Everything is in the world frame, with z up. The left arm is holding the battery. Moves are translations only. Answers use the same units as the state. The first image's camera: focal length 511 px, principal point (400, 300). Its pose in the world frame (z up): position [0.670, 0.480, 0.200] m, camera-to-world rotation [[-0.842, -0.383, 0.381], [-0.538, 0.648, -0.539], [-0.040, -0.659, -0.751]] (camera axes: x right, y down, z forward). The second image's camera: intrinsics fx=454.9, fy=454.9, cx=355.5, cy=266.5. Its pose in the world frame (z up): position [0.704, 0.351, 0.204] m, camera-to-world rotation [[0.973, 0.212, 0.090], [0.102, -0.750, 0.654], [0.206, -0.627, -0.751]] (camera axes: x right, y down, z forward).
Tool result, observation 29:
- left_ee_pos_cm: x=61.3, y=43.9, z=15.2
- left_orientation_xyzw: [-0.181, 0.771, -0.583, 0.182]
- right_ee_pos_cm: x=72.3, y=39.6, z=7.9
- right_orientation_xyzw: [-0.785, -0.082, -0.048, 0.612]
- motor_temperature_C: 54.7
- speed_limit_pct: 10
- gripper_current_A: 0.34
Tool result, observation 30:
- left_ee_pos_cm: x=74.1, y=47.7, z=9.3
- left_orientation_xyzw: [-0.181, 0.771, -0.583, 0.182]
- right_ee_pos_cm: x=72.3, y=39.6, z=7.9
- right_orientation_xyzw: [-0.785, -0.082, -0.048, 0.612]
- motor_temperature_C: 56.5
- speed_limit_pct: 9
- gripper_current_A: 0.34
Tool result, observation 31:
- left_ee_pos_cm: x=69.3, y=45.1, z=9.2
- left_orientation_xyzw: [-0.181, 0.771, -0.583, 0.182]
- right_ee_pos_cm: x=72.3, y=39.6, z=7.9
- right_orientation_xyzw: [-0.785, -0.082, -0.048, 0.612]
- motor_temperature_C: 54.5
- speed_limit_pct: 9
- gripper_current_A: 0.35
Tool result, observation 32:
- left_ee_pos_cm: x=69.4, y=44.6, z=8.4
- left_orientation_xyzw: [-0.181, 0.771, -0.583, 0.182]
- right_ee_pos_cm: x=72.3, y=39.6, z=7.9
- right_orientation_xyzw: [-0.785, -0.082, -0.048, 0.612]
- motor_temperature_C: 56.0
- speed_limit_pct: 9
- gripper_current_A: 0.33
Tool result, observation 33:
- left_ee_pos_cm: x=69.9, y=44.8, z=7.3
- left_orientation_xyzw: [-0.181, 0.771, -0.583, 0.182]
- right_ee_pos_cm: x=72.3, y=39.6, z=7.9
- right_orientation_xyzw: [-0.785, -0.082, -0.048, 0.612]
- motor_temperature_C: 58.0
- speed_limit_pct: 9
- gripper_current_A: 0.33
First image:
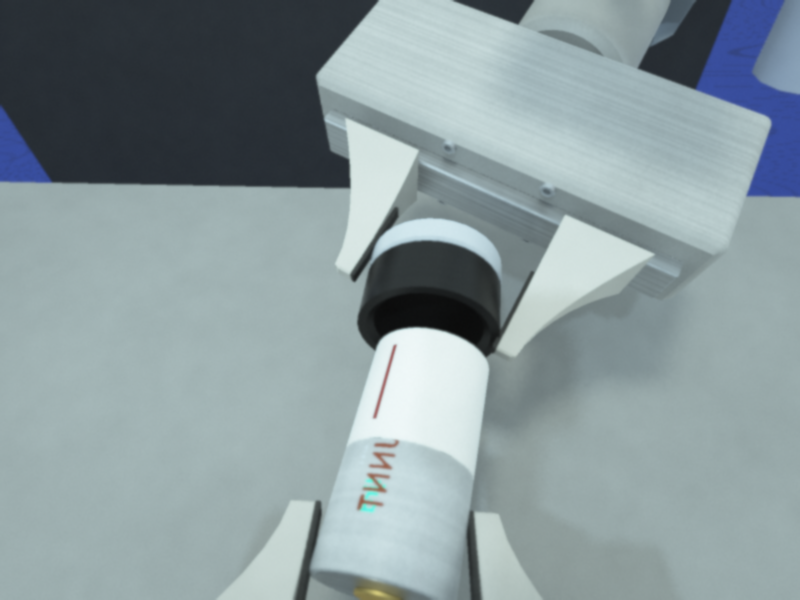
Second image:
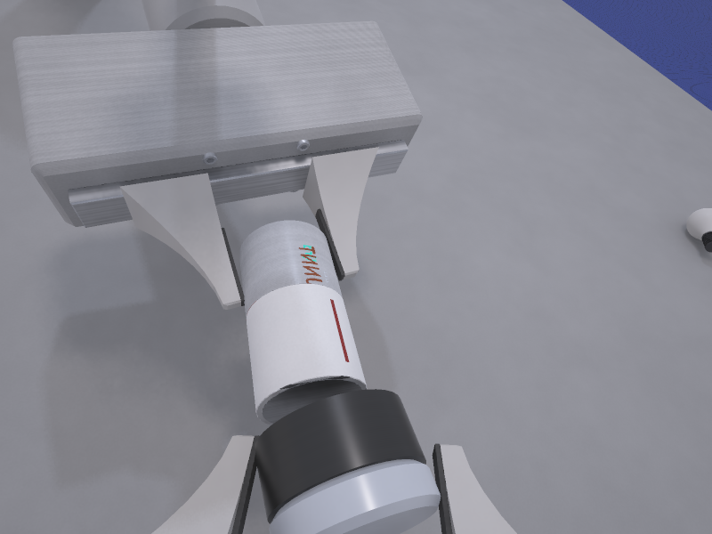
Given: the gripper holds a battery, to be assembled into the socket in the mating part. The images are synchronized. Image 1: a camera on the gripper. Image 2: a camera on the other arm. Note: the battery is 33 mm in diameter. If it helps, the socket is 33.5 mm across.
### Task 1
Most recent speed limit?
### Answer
9%
